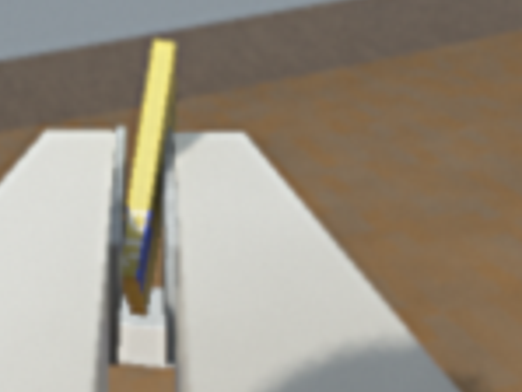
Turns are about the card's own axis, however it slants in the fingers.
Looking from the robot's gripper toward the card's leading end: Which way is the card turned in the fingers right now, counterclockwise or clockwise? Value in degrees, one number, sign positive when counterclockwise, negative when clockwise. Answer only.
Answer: -8
